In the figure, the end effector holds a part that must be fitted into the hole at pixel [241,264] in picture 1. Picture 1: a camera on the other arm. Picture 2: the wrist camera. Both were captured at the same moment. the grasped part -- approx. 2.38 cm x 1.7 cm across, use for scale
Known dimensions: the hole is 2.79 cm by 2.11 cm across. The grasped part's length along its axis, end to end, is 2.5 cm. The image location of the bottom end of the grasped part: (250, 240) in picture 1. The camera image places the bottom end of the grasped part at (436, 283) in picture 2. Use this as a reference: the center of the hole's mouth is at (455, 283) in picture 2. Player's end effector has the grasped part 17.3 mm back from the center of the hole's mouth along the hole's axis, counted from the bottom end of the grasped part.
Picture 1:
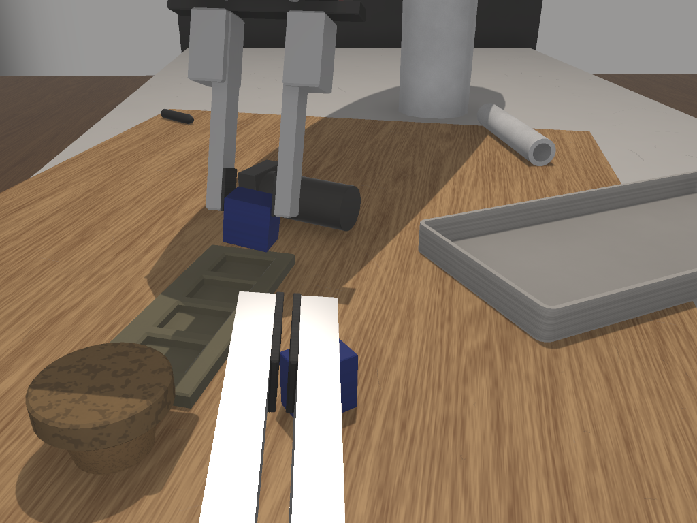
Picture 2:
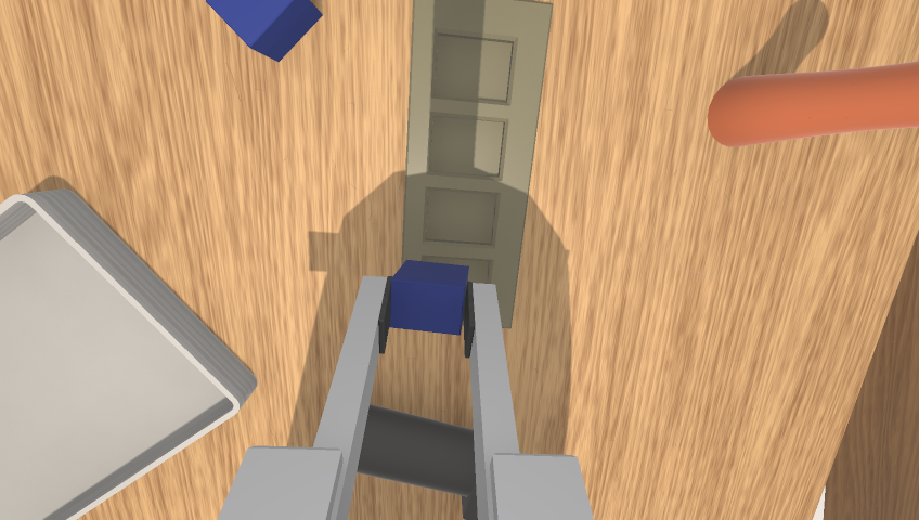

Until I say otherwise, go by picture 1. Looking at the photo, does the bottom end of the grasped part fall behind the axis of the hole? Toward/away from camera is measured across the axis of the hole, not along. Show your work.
Picture 1: leading end at (250, 240), hole at (241, 264)
Picture 2: leading end at (436, 283), hole at (455, 283)
Let g be the gap along the axis, d the offset away from picture 1's camera, and s the offset to the right in picture 1
s ≈ 5.5 mm
In picture 1 it looks 11.8 mm out along the axis: 0.9 g + 0.44 d = 11.8
In picture 2 it looks -0.8 mm out along the axis: 0.34 g + 0.92 d + 0.21 s = -0.8
Solving: g = 17.3 mm, d = -8.5 mm
Answer: no

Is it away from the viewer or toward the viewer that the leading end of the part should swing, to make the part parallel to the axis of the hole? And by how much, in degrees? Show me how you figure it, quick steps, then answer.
If it were straight, the part would be seen about 66° from end-on
It's seen about 63° from end-on
Its tail end leans 66 - 63 = 3° toward the viewer, so its leading end points away from the viewer
Answer: toward, 3°

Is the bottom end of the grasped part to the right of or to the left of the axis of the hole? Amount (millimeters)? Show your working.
Leading end at (250, 240), hole at (241, 264)
Gap along the axis ≈ 17.3 mm
Pushed straight in, it lands at (252, 270)
Its miss has a component of 10.6 px to the right
Scale that way ≈ 1.9 px/mm
Offset = 10.6 / 1.9 = 5.6 mm
Answer: right, 5.6 mm

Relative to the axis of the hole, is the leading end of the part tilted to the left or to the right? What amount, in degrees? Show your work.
Leading end at (250, 240)
20 mm back along its center line: (253, 205)
If it were straight, that would be at (248, 204)
The difference has a component of 4.6 px to the right
At about 2.02 px/mm, that's 4.6 / 2.02 = 2.3 mm
Its tail end leans asin(2.3 / 20) = 7° that way, so its leading end points to the left
Answer: left, 7°
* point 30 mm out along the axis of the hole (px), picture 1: (237, 212)
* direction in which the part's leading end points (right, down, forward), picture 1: [-0.13, 0.87, 0.48]
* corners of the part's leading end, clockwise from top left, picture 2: (406, 259), (469, 265), (465, 307), (404, 301)
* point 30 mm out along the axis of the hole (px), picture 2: (458, 312)
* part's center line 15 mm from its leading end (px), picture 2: (430, 297)
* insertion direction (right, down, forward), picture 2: [-0.06, -0.29, 0.96]
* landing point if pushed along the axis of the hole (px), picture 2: (436, 270)
